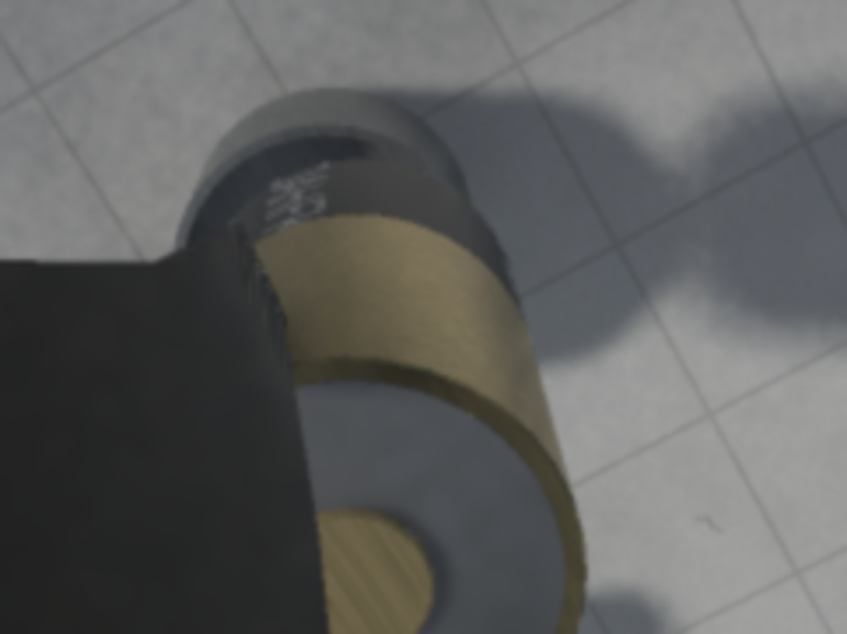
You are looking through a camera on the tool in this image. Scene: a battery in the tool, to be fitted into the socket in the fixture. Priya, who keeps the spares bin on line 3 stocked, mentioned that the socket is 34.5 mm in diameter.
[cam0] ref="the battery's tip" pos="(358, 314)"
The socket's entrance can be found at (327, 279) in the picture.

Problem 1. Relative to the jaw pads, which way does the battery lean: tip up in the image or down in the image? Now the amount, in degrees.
1 degree up
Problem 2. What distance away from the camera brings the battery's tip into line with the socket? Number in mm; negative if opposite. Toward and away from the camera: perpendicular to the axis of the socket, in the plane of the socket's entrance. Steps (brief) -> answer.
Tip at (358, 314), socket at (327, 279)
Gap along the axis ≈ 24.7 mm
Pushed straight in, it lands at (360, 250)
Its miss has a component of 30.5 px toward the camera
Scale that way ≈ 8.17 px/mm
Offset = 30.5 / 8.17 = 3.7 mm
Answer: 3.7
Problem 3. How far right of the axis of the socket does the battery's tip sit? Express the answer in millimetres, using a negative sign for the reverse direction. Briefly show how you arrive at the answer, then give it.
Tip at (358, 314), socket at (327, 279)
Gap along the axis ≈ 24.7 mm
Pushed straight in, it lands at (360, 250)
Its miss has a component of 31.0 px right
Scale that way ≈ 8.5 px/mm
Offset = 31.0 / 8.5 = 3.6 mm
Answer: 3.6
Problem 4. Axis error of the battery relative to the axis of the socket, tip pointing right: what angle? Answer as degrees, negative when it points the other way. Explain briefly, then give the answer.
Tip at (358, 314)
50 mm back along its center line: (353, 516)
If it were straight, that would be at (353, 516)
The difference has a component of 0.0 px right
At about 13.22 px/mm, that's 0.0 / 13.22 = 0.0 mm
Its rear end leans asin(0.0 / 50) = 0° that way
Answer: 0
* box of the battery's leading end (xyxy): [200, 159, 516, 461]
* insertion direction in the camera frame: [-0.02, -0.31, 0.95]
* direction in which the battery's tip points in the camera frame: [-0.02, -0.31, 0.95]
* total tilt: 0 degrees
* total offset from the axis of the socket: 5.2 mm
